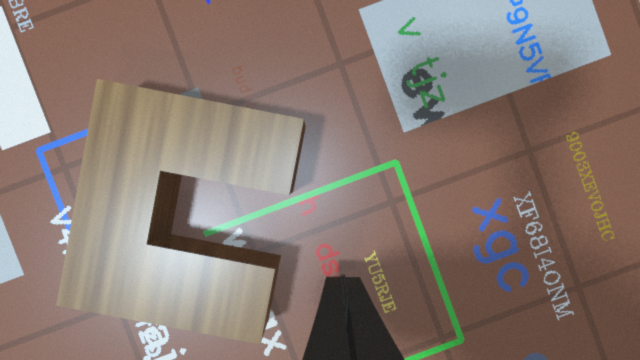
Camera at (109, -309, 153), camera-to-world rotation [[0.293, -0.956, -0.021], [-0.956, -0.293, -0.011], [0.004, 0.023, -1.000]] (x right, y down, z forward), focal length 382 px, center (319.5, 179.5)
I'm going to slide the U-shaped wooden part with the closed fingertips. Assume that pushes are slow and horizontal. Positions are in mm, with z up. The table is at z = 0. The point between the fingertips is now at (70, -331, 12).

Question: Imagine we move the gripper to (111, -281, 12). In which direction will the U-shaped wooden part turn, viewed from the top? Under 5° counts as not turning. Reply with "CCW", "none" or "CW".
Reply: CCW
